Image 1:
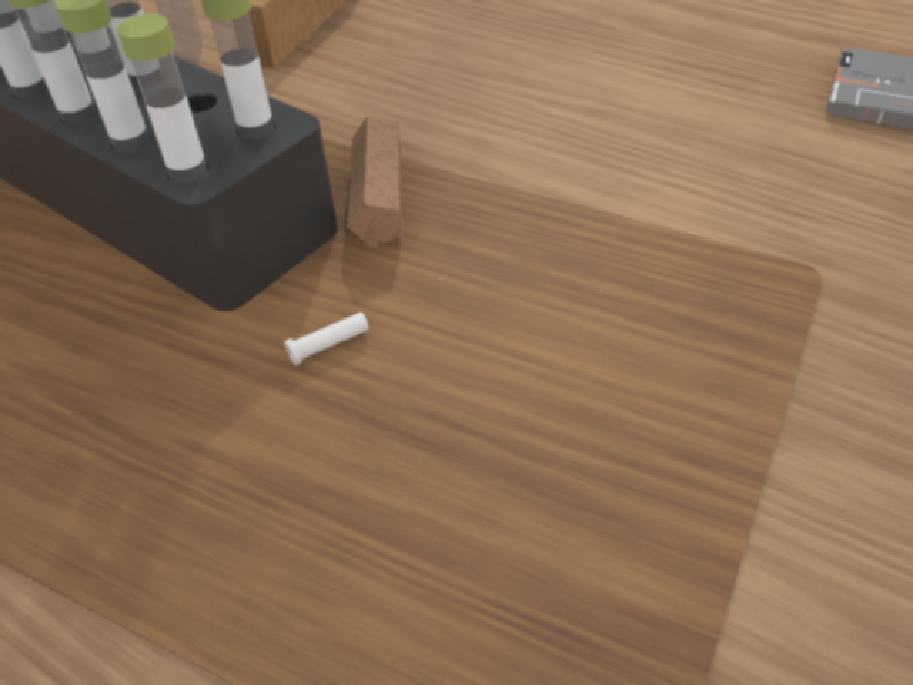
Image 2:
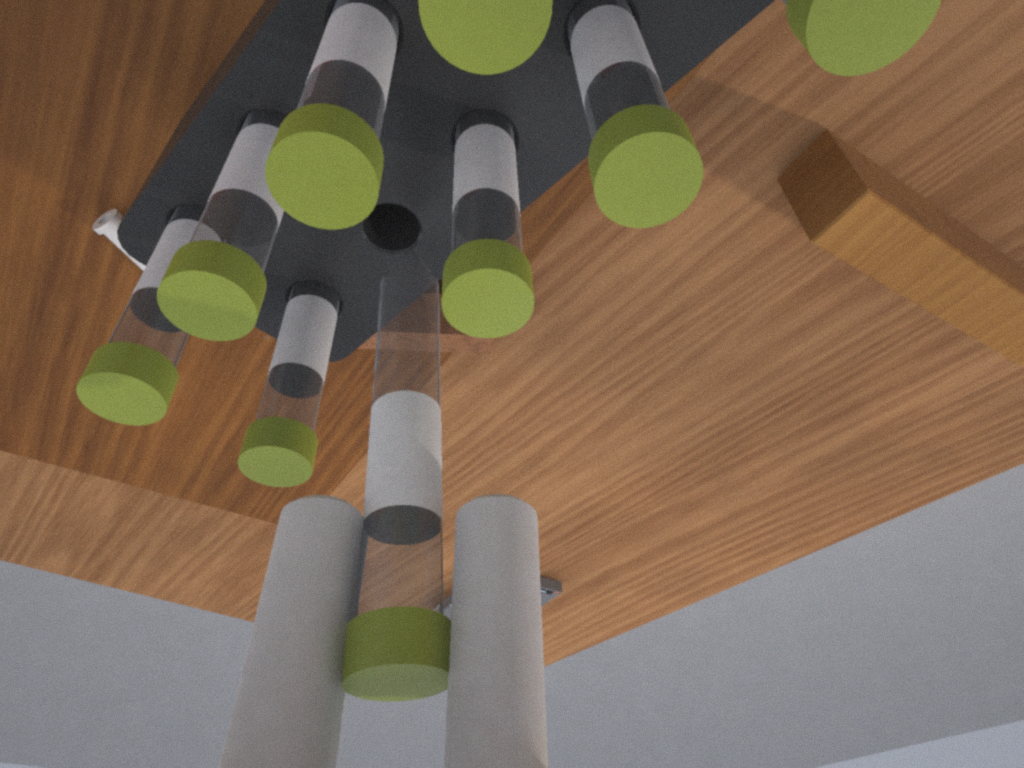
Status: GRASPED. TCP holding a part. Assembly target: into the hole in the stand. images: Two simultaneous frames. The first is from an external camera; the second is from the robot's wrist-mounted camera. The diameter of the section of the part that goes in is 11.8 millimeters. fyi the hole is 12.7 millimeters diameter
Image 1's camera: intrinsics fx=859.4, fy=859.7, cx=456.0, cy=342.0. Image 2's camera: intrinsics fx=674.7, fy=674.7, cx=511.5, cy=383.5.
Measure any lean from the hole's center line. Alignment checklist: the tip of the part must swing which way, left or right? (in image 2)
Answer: right
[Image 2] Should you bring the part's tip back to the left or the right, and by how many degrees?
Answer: The right, 2°
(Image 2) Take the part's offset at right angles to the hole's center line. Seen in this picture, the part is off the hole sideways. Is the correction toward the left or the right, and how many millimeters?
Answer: Toward the left, 4.8 mm
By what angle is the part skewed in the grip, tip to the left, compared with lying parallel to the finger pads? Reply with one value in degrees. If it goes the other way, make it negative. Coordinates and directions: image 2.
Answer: 4
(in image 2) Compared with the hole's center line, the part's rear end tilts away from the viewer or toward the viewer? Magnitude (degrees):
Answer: Toward, 1 degree
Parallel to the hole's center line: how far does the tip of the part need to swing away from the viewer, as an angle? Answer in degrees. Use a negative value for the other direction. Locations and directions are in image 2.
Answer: -1
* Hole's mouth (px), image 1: (198, 102)
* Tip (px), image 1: (193, 71)
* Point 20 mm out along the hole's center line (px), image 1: (183, 49)
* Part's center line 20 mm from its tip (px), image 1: (178, 15)
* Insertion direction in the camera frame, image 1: [0.04, 0.69, 0.72]
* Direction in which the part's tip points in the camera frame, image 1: [0.04, 0.72, 0.69]
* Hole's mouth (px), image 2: (391, 229)
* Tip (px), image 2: (410, 255)
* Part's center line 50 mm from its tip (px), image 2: (405, 442)
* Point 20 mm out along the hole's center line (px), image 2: (383, 287)
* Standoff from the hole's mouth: 9.3 mm
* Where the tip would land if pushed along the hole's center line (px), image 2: (413, 229)
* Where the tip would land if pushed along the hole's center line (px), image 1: (200, 95)
